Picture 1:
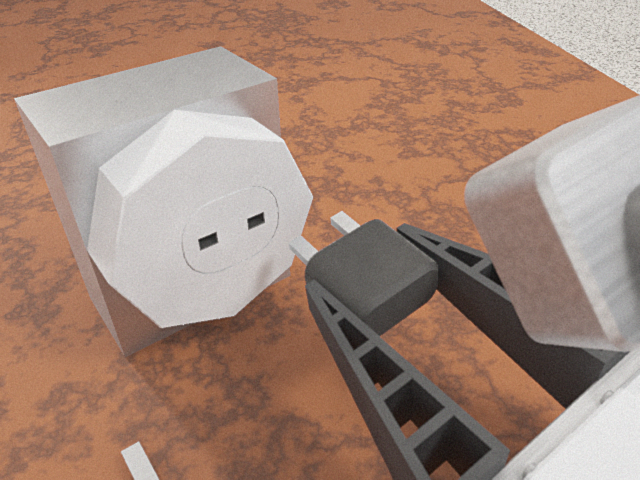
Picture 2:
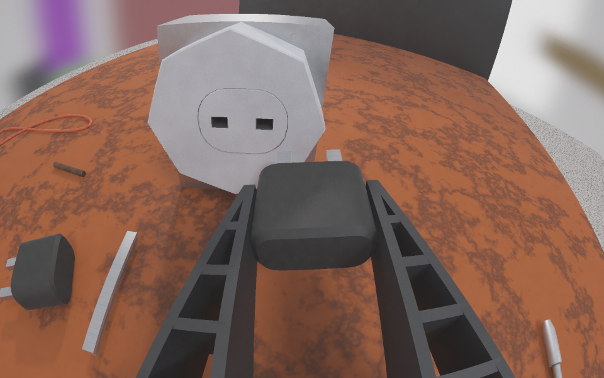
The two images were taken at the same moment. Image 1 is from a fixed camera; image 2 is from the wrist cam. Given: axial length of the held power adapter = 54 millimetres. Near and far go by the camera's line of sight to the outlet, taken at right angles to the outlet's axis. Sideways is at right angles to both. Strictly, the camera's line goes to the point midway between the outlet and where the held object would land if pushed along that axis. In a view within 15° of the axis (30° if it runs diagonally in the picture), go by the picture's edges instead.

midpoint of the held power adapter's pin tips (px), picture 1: [315, 229]
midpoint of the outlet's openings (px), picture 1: [232, 230]
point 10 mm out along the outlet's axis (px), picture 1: [245, 243]
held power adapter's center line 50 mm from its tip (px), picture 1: [394, 299]
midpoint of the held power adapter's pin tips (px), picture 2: [308, 153]
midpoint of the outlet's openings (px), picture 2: [241, 123]
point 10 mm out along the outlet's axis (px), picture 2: [237, 133]
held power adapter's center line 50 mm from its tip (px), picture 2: [314, 245]
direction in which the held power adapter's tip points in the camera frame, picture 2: [-0.03, -0.70, 0.72]
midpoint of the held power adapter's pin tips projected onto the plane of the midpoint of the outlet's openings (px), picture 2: [308, 140]
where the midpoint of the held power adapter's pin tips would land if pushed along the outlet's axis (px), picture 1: [299, 216]
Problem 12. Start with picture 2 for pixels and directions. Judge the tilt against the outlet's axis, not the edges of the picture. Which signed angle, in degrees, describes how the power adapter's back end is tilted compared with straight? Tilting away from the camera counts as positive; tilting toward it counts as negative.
+3°
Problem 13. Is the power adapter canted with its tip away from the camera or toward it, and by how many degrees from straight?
Tip toward the camera, 3°
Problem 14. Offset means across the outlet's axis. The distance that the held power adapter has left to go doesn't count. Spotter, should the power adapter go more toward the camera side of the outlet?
Yes
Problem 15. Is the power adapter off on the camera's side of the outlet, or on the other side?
the other side
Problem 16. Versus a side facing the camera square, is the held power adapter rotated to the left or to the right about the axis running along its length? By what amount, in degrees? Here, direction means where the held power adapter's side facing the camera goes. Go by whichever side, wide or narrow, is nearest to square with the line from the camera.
right, 1°
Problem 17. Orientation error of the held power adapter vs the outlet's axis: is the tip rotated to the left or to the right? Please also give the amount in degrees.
0°
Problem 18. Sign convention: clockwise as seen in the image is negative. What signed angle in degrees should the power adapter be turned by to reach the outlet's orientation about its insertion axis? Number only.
-8
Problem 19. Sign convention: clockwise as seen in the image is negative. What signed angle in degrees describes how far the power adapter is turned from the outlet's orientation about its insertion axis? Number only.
8
